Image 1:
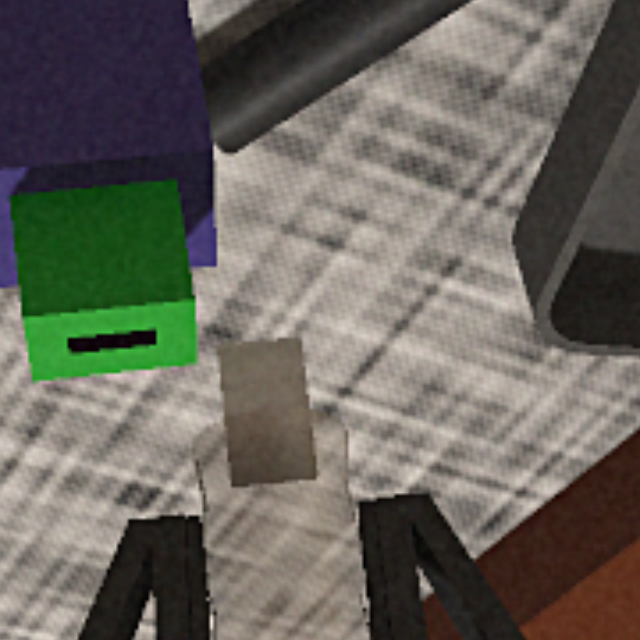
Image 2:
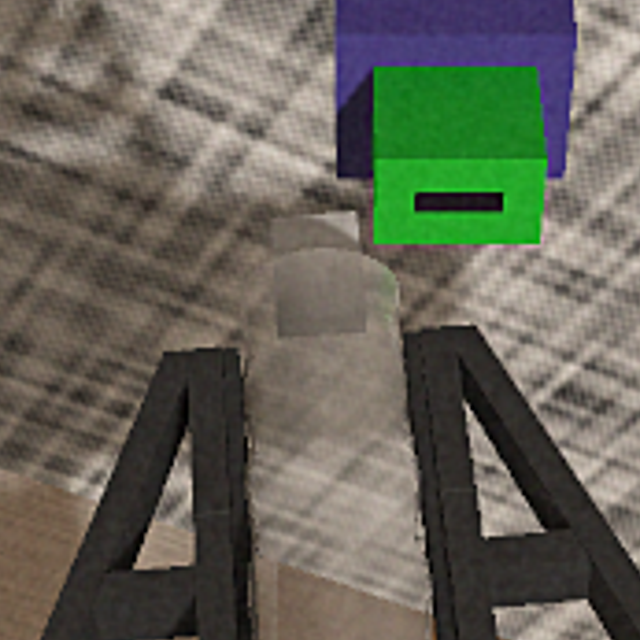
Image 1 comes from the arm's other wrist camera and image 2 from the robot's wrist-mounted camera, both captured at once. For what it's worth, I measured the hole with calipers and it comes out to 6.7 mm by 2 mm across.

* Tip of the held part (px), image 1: (259, 346)
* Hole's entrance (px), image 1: (112, 341)
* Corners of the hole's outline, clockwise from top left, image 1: (67, 338), (156, 328), (157, 344), (69, 354)
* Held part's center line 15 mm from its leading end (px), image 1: (278, 517)
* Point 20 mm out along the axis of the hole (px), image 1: (142, 568)
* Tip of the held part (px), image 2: (314, 223)
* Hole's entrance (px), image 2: (459, 202)
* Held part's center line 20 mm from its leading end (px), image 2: (327, 408)
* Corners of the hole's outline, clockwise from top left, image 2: (415, 192), (504, 192), (502, 213), (414, 213)
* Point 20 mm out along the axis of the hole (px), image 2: (471, 386)
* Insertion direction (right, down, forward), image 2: [-0.03, -0.71, 0.70]
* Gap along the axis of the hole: 2.1 mm
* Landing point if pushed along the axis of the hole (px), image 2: (314, 205)
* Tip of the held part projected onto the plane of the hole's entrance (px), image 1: (255, 324)

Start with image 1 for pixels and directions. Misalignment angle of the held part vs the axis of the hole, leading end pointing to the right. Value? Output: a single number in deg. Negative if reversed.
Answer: +3

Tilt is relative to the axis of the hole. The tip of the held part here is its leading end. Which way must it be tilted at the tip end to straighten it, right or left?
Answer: left

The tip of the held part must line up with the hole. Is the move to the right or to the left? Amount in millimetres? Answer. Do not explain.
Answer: 10.9 mm left

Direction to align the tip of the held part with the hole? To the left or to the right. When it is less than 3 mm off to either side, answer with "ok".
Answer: Left

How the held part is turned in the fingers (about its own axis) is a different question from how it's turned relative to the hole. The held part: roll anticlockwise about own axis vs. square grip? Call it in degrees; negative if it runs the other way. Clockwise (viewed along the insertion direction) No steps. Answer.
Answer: 0

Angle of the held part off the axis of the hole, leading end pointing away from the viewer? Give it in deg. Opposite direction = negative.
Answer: -1

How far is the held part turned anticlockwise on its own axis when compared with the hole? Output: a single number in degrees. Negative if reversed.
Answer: +3
